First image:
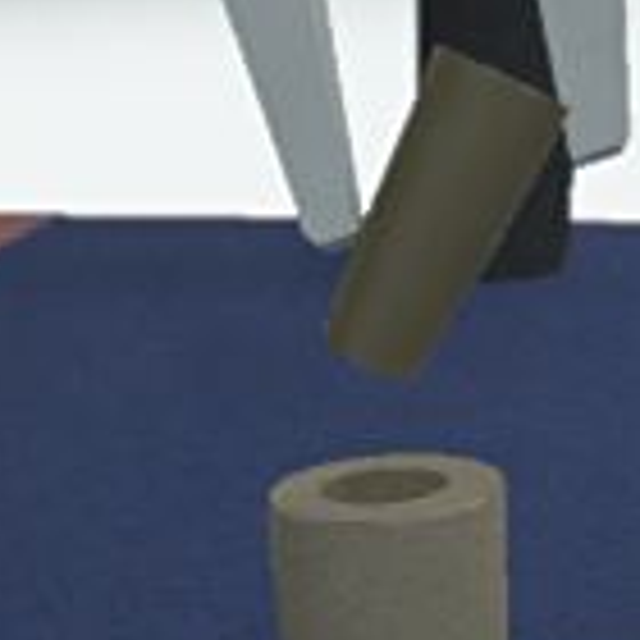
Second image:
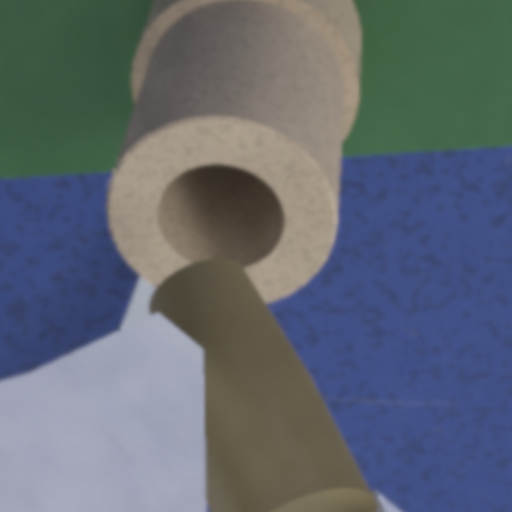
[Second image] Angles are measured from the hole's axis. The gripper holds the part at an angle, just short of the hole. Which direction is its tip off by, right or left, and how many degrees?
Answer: Left, 27.4 degrees
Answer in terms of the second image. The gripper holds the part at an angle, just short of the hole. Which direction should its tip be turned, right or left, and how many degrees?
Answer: Right, 27.4 degrees
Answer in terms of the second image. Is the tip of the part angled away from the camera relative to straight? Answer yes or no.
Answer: no
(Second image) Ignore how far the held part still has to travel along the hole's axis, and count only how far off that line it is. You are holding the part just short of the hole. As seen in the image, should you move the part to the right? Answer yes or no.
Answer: Yes
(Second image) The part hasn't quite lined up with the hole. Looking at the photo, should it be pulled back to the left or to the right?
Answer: It should be pulled back to the right.
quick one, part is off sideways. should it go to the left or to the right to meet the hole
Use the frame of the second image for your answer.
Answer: to the right
